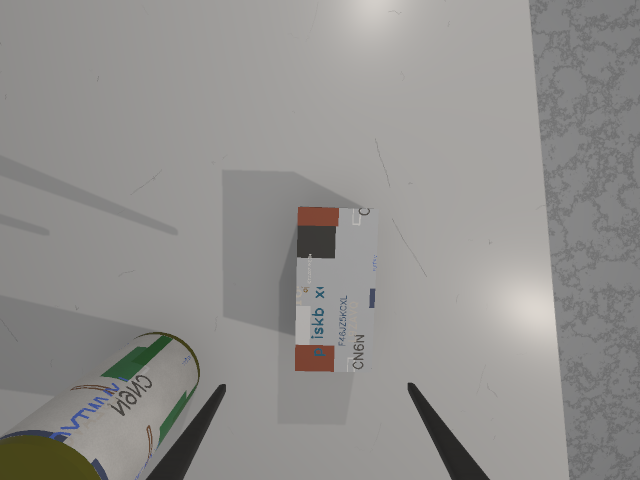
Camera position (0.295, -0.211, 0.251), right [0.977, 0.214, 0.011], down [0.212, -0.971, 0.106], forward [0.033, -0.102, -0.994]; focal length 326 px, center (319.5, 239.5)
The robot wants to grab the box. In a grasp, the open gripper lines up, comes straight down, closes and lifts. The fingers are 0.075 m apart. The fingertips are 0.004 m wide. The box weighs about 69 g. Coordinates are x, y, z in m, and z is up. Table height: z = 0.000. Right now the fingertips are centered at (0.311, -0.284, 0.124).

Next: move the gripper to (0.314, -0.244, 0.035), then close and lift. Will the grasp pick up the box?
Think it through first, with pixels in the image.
Open fingertips: (277, 260) and (389, 260)
Their height above the table: 0.035 m
Way in: clear.
The fingers overlap it by 0.018 m from their tips.
Width at the pads: 0.048 m
Once gripped, the pads press on it head-on.
Weight: about 69 g
Center of mass: (333, 282), 0.017 m horizontally from the middle of where it's gripped
The pads can hold that.
Answer: Yes

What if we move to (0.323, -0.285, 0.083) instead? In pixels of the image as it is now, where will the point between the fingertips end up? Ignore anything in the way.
(339, 351)

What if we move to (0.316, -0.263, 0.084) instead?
(334, 311)

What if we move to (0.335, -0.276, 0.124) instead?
(378, 382)

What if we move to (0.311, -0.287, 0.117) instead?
(315, 385)
